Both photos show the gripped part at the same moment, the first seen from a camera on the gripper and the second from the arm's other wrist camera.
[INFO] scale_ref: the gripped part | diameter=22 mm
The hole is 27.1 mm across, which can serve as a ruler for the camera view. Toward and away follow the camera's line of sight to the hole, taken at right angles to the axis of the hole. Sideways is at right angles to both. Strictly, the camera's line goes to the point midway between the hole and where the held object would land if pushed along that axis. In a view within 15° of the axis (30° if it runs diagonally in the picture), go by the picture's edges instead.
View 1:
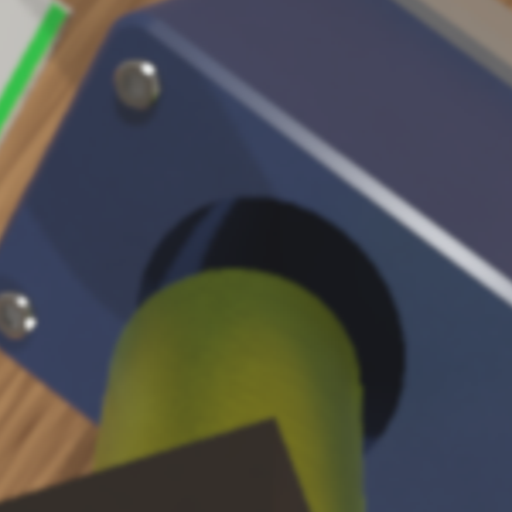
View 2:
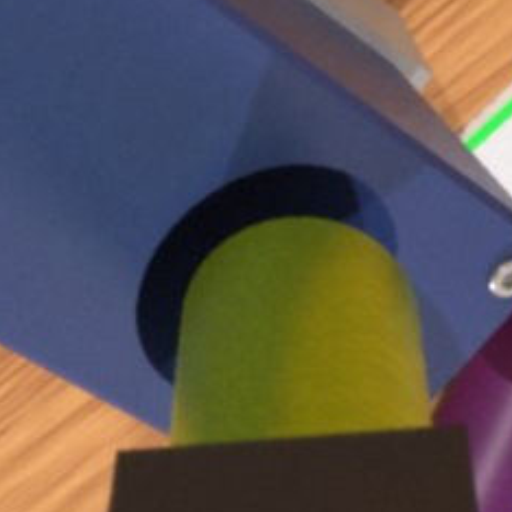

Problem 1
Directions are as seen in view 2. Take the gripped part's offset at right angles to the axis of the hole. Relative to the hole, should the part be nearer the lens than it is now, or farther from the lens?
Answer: Farther
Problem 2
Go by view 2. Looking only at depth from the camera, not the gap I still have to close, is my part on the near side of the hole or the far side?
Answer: It's on the near side.
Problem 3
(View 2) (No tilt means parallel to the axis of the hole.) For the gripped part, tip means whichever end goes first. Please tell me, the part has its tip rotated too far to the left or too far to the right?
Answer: Too far to the right.
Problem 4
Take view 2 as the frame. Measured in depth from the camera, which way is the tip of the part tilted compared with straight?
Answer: Away from the camera
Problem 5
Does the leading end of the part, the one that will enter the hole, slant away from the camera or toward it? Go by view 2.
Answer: away
